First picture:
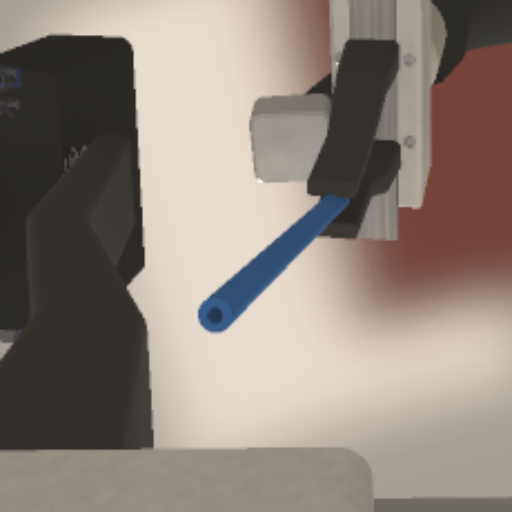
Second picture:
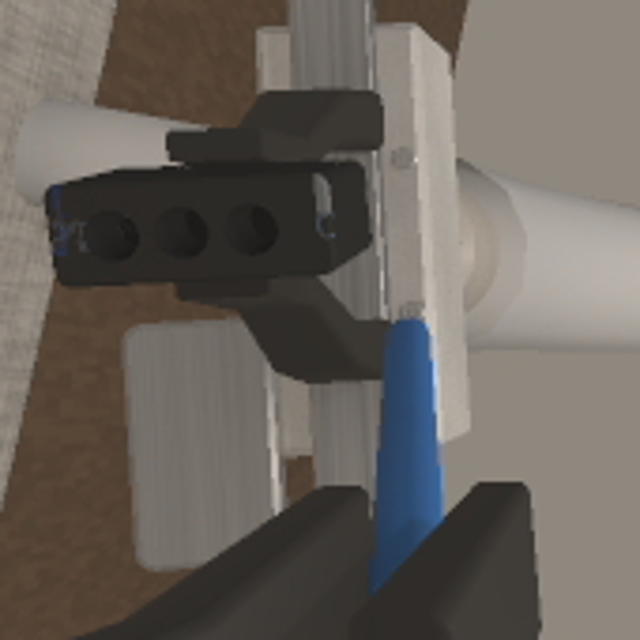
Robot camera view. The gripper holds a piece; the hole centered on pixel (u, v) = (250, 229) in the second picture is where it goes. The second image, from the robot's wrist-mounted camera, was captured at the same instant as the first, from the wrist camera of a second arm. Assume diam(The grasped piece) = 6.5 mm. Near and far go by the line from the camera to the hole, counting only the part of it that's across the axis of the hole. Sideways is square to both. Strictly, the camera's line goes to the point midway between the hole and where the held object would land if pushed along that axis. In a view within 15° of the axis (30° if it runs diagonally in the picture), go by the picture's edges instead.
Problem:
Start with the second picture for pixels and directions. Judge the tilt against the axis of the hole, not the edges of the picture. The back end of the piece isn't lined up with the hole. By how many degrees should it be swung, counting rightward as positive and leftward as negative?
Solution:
-11°
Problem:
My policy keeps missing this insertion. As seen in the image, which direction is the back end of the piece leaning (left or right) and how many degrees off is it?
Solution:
Right, 11 degrees
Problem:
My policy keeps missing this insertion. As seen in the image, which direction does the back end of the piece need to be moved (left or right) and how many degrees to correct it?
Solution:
Left, 11 degrees
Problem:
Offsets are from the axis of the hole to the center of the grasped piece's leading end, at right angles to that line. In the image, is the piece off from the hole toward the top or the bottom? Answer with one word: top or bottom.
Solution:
bottom
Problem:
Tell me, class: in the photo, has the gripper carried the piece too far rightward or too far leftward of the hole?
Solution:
It has carried it too far rightward.
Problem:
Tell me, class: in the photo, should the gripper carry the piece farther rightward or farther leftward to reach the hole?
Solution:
It should carry it farther leftward.
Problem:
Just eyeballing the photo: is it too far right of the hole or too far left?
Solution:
It's too far right.
